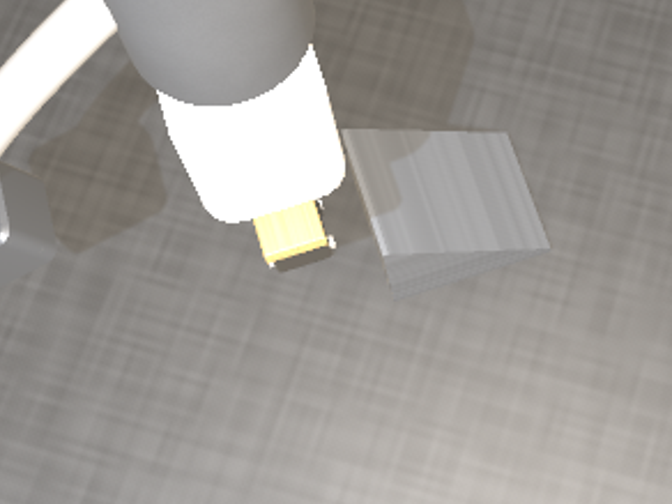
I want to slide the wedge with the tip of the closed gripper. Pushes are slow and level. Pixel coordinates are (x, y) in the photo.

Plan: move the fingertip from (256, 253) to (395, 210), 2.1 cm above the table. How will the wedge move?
It slides along with almost no turn.
